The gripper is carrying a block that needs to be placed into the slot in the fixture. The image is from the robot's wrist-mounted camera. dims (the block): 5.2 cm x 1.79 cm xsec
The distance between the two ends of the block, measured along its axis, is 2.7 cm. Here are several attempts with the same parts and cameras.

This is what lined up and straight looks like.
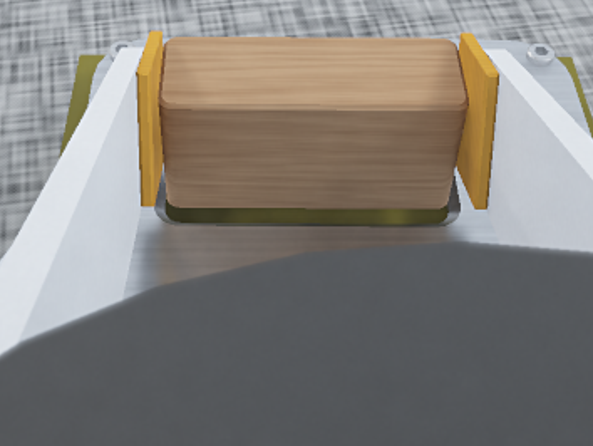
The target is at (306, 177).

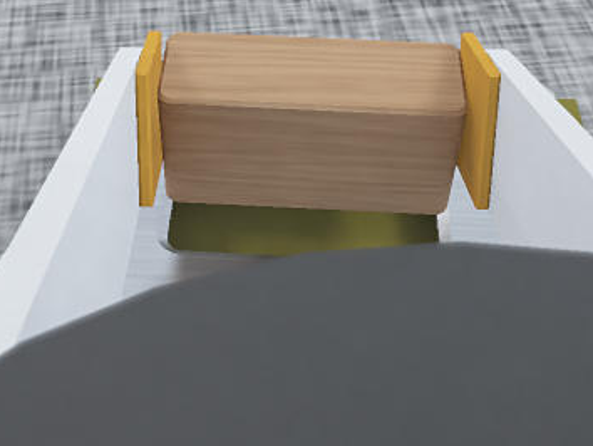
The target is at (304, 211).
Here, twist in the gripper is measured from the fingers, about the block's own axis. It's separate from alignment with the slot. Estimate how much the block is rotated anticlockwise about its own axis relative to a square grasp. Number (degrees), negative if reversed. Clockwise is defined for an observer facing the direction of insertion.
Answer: -3.2
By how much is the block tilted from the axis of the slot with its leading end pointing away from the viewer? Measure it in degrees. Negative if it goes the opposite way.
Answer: -0.1
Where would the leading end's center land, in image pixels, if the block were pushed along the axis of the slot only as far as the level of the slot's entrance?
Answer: (304, 211)

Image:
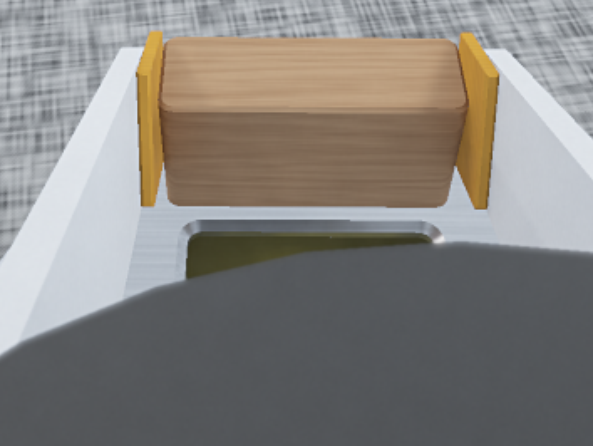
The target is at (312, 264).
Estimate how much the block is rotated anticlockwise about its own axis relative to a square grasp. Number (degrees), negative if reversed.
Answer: 0.0
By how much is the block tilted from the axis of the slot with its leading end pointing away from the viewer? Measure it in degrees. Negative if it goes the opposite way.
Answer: 0.9
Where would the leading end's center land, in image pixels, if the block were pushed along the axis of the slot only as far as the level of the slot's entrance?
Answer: (300, 258)

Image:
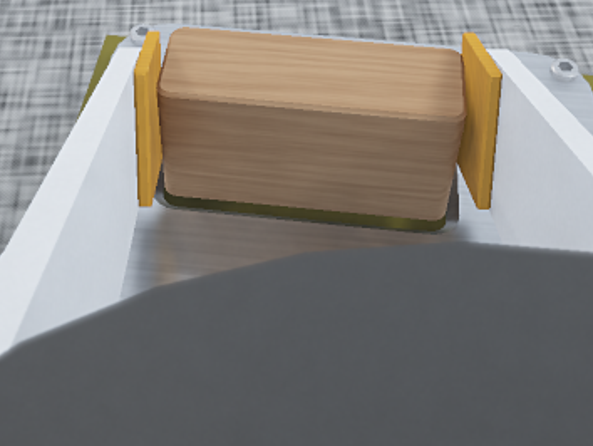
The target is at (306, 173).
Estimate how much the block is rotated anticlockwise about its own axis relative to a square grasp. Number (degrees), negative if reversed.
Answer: -6.5
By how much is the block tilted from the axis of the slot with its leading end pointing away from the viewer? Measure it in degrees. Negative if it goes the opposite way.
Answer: 0.0
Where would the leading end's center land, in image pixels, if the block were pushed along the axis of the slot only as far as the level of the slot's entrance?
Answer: (306, 173)

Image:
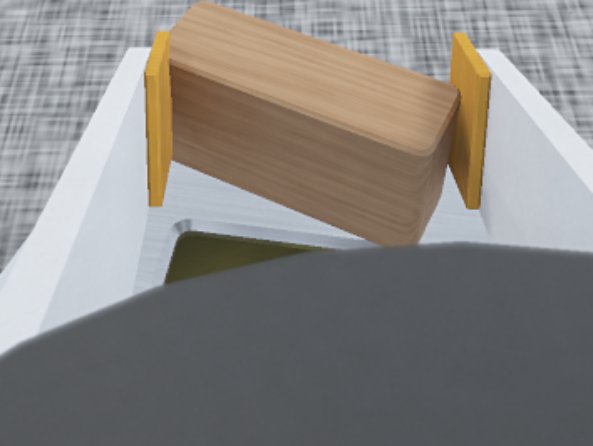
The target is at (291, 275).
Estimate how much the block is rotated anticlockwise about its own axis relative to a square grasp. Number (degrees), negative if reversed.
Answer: -27.1
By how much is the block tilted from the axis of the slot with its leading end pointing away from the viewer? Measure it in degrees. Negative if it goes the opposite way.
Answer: 0.2
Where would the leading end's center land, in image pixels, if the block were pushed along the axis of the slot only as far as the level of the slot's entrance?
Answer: (300, 267)

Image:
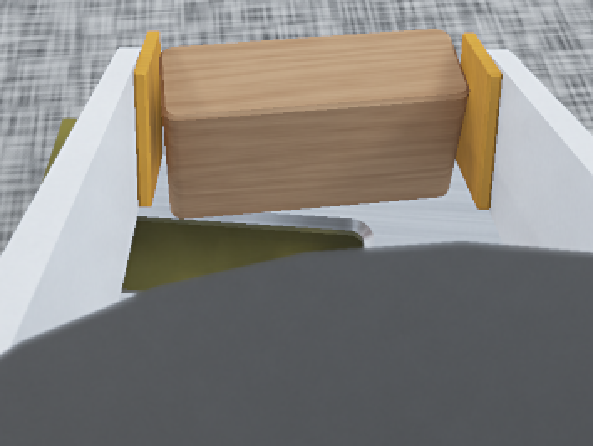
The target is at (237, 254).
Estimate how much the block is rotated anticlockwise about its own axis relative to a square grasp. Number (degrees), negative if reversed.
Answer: 6.5
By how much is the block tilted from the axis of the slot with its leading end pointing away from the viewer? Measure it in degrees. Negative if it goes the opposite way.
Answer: 0.0
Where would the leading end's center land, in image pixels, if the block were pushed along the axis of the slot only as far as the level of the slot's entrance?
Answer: (303, 262)

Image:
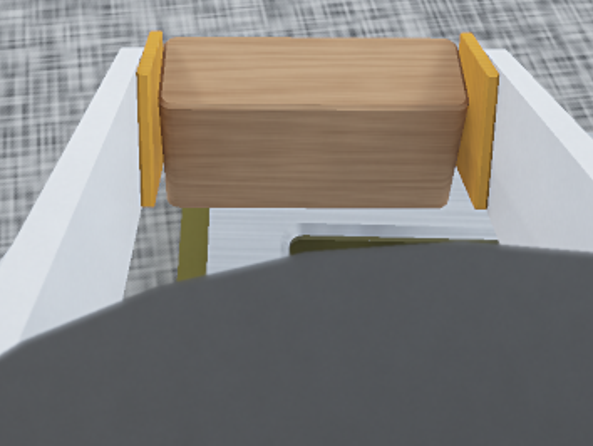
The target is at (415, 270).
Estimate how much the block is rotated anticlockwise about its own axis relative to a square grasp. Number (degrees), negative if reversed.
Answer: 0.0
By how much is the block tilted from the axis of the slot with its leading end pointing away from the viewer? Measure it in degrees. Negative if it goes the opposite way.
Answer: -2.2
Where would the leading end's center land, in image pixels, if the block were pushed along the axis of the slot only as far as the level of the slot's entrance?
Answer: (296, 261)

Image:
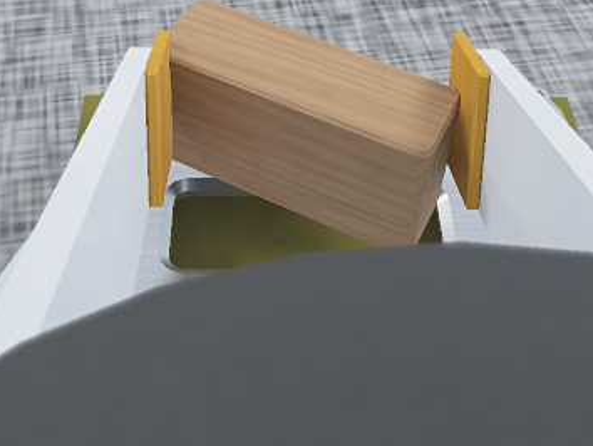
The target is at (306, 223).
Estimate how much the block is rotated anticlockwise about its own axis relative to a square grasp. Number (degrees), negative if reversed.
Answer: -27.4
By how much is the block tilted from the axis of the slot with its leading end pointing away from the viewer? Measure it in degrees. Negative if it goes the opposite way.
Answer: -0.6
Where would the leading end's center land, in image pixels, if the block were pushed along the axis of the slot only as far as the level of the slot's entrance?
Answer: (294, 211)
